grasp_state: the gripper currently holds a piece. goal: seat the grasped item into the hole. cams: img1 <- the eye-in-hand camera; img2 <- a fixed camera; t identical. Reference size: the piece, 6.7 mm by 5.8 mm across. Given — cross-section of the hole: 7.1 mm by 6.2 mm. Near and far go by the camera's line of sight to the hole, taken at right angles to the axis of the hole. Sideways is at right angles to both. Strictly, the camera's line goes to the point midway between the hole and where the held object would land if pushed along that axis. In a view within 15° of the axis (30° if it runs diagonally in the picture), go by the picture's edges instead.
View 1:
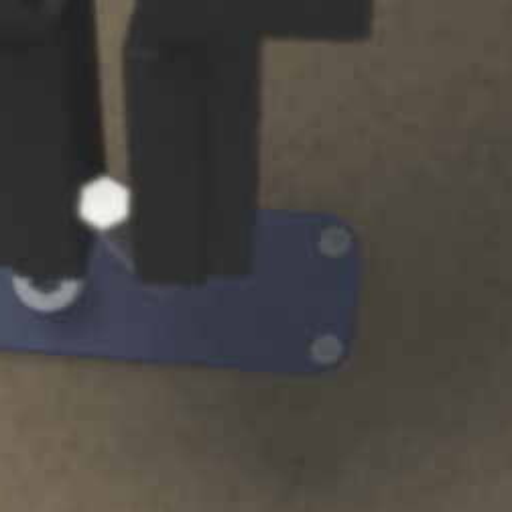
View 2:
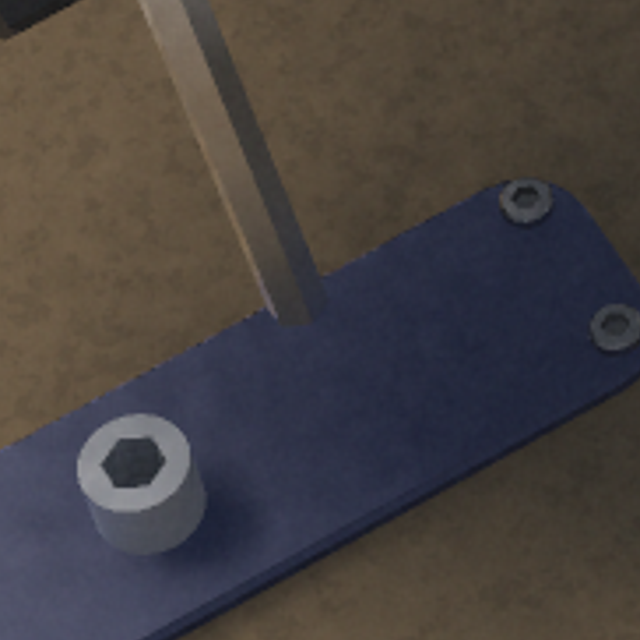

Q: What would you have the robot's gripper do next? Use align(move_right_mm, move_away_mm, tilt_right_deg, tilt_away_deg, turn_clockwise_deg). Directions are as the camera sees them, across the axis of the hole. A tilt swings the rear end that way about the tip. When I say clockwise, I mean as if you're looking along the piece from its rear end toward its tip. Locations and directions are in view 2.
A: align(-21.9, -6.0, 3, -7, 2)

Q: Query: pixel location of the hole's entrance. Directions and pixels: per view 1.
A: x=45, y=277

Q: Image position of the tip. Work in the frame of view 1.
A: x=164, y=279

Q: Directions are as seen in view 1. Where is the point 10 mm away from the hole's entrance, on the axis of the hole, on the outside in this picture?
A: x=35, y=278

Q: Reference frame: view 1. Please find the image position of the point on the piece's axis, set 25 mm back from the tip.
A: x=149, y=259

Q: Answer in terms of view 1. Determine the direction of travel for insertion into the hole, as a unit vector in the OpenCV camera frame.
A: [0.04, -0.05, 1.00]

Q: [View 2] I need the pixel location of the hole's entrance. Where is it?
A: x=133, y=462

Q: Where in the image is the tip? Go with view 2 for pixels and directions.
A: x=299, y=306

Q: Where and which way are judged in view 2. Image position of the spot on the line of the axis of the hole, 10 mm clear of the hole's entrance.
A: x=115, y=413

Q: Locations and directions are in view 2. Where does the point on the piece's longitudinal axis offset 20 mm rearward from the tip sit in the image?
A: x=251, y=189

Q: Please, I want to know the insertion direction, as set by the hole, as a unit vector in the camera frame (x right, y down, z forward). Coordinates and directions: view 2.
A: [0.03, 0.56, 0.83]

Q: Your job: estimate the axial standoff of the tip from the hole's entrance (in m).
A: 0.009

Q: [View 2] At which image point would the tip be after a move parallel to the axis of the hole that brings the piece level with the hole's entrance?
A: x=313, y=351

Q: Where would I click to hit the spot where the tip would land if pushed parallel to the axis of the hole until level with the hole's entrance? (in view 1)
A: x=168, y=278
